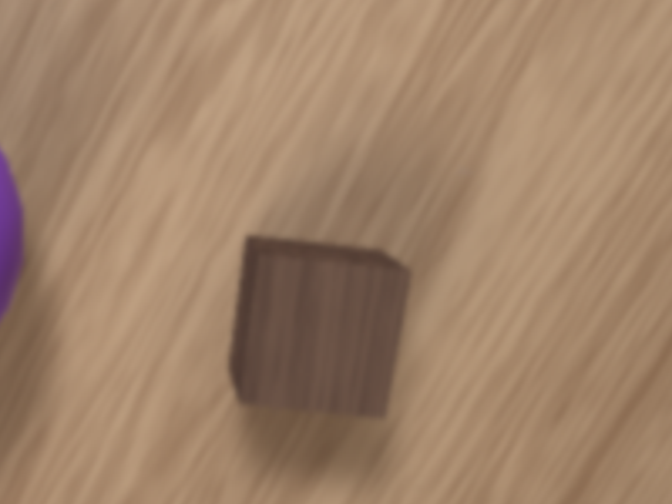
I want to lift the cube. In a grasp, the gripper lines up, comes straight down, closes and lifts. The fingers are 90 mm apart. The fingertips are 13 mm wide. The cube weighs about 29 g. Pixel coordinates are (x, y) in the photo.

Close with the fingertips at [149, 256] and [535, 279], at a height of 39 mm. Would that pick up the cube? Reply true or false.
false
